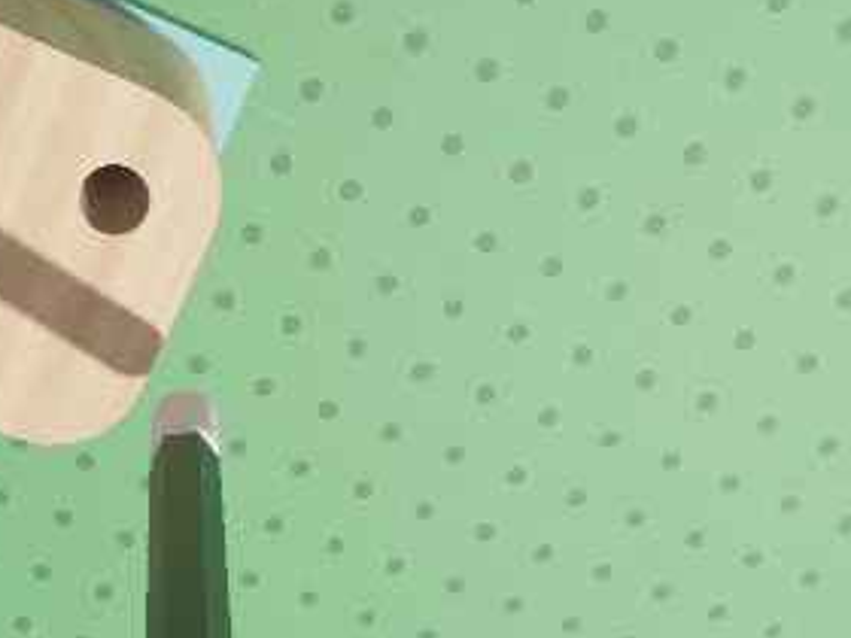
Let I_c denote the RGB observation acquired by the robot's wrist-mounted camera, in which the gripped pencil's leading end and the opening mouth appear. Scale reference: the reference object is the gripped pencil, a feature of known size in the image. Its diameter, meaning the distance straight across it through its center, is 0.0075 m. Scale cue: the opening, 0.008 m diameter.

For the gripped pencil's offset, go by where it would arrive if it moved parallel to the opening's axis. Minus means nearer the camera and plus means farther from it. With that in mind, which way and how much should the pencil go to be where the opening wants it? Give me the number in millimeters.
-21.1 mm

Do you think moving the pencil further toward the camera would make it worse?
No

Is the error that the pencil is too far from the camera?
Yes

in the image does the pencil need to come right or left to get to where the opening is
left
